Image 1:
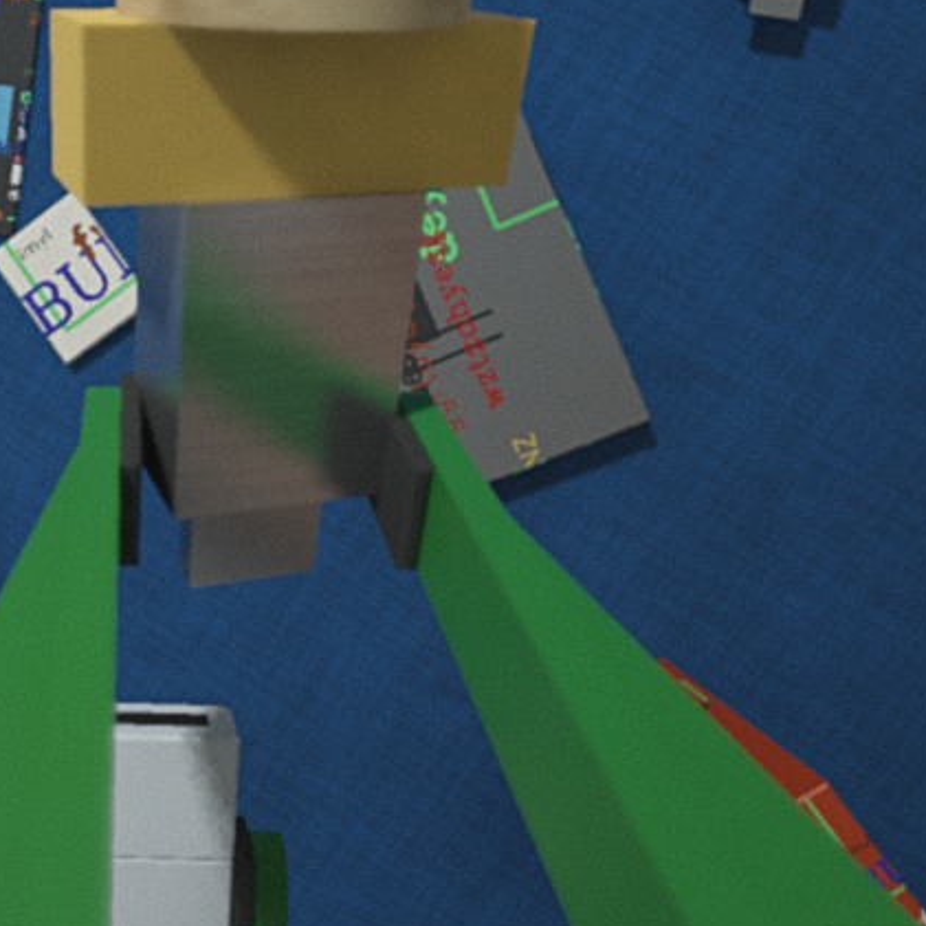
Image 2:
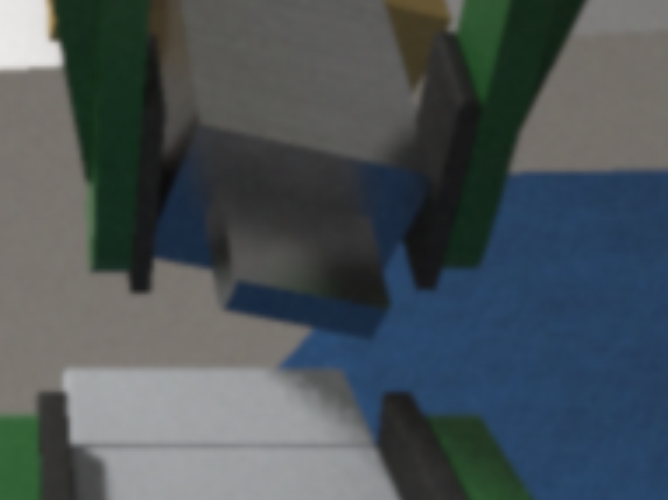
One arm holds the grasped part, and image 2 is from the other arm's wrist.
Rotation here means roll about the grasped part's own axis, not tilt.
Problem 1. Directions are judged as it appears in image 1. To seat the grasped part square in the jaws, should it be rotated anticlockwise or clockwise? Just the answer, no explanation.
Clockwise
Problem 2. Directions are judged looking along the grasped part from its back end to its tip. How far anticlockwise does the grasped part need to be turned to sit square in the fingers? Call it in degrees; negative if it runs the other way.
-15
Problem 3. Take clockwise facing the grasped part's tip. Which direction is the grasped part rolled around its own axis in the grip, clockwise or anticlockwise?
Clockwise
